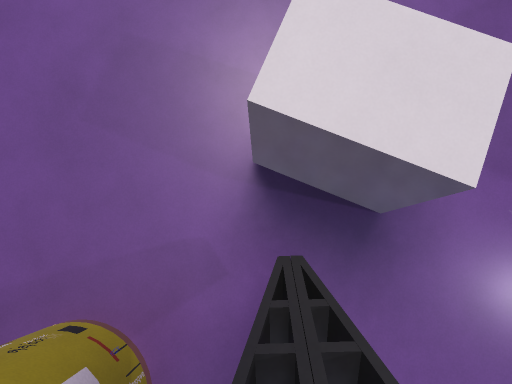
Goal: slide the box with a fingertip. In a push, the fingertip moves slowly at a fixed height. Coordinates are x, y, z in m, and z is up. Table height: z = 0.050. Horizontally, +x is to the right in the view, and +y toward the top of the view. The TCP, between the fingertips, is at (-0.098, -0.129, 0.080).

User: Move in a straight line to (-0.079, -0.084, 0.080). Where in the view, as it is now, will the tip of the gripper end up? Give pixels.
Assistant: (337, 149)

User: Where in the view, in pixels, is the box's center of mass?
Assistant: (351, 119)

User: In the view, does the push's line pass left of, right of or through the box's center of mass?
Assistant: Through it

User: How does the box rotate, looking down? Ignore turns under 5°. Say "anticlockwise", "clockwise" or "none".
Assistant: none
